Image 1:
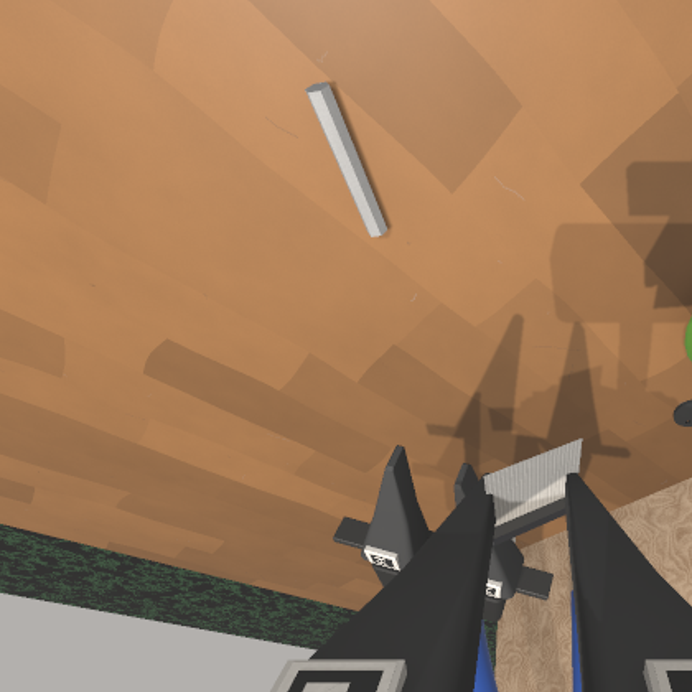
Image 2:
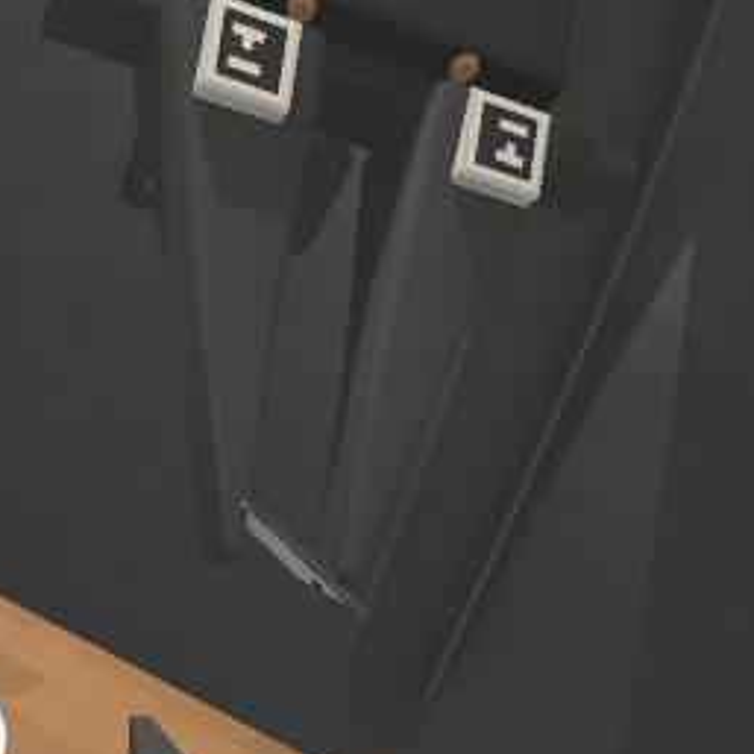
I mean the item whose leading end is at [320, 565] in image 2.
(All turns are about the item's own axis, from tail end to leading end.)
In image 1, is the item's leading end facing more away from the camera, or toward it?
Away
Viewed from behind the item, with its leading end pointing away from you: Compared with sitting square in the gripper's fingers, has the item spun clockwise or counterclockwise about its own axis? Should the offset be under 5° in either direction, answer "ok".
Counterclockwise
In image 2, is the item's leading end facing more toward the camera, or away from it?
Toward
